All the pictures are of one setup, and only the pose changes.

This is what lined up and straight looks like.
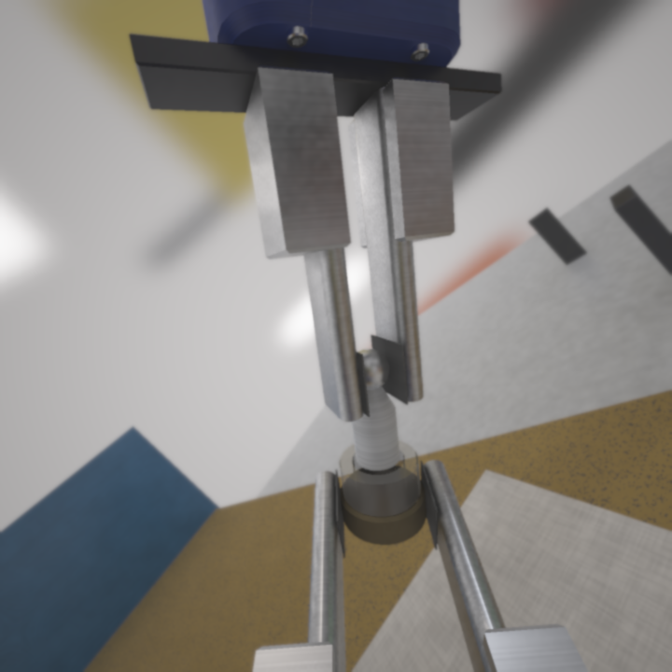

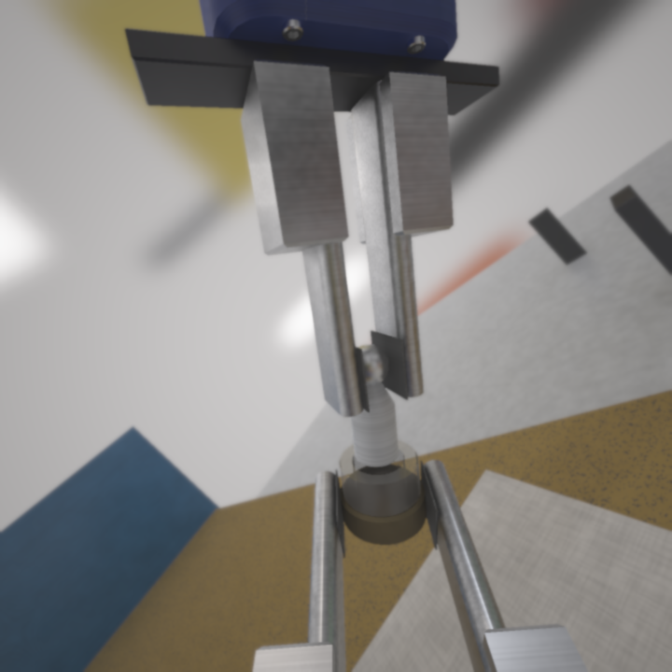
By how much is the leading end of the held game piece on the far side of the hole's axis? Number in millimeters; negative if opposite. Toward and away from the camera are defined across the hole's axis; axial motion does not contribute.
0
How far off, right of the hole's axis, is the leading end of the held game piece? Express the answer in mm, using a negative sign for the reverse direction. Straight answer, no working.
0

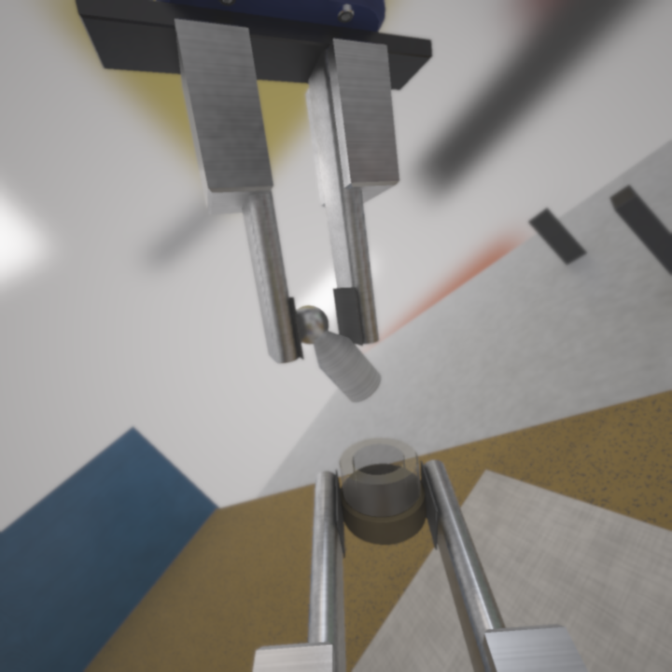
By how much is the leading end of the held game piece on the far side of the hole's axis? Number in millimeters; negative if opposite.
15
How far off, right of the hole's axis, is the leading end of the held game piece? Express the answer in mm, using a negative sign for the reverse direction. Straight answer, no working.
-2

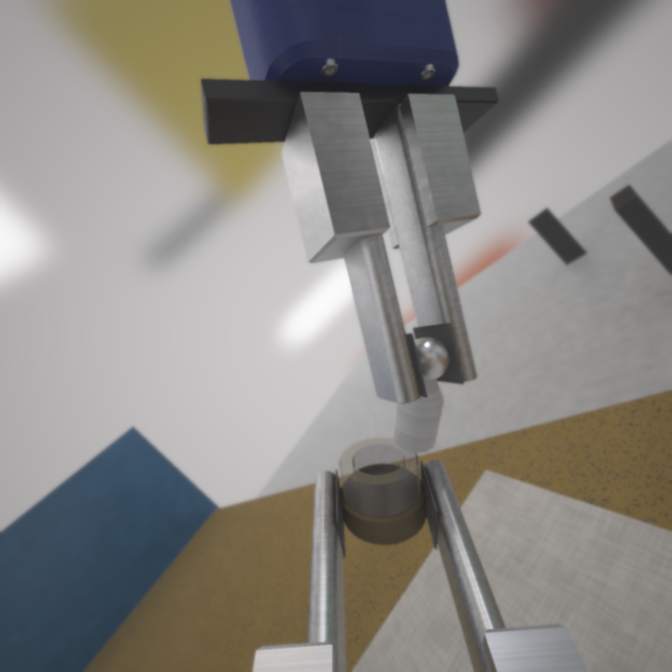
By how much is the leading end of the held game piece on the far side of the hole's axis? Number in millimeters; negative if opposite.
7
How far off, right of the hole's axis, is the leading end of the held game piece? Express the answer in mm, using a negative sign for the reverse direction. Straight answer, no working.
14

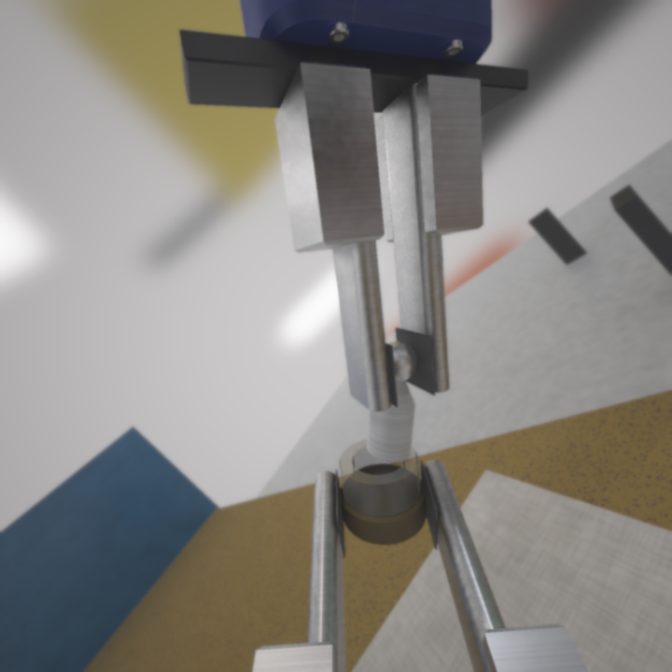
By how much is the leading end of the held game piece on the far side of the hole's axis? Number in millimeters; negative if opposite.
2
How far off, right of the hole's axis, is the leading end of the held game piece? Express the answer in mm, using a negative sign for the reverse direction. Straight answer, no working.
4

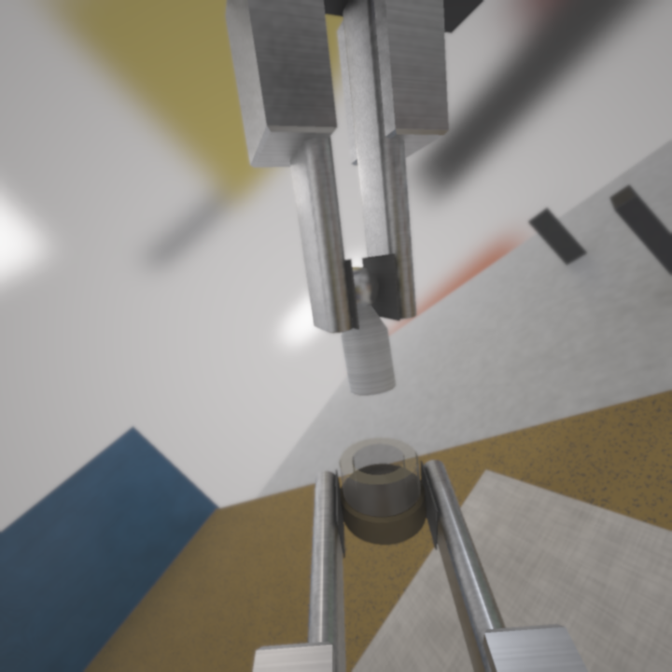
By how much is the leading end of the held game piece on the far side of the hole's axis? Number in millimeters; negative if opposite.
-2
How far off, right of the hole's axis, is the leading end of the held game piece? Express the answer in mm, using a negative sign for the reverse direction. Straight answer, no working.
1
